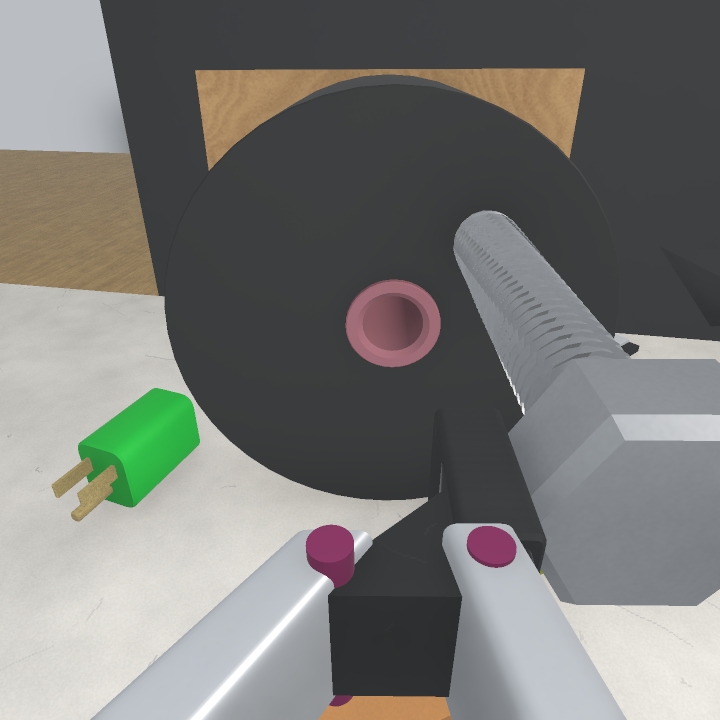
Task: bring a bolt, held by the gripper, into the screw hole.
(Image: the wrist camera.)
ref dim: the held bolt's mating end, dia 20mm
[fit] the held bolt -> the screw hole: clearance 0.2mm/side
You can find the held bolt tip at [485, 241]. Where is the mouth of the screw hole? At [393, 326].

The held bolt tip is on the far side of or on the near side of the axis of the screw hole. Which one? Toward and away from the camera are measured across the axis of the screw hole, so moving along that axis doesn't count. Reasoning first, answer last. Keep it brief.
Tip at [485, 241], screw hole at [393, 326]
Gap along the axis ≈ 2.7 mm
Pushed straight in, it lands at [483, 239]
Its miss has a component of 59.0 px to the near side
Scale that way ≈ 2.89 px/mm
Offset = 59.0 / 2.89 = 20.4 mm
So: near side

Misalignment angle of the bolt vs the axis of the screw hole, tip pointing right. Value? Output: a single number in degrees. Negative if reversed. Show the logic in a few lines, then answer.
Tip at [485, 241]
50 mm back along its center line: [527, 309]
If it were straight, that would be at [525, 309]
The difference has a component of 2.0 px right
At about 4.67 px/mm, that's 2.0 / 4.67 = 0.4 mm
Its tail end leans asin(0.4 / 50) = 0° that way
So: 0

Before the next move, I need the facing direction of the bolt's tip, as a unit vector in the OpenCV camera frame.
[0.01, -0.49, 0.87]
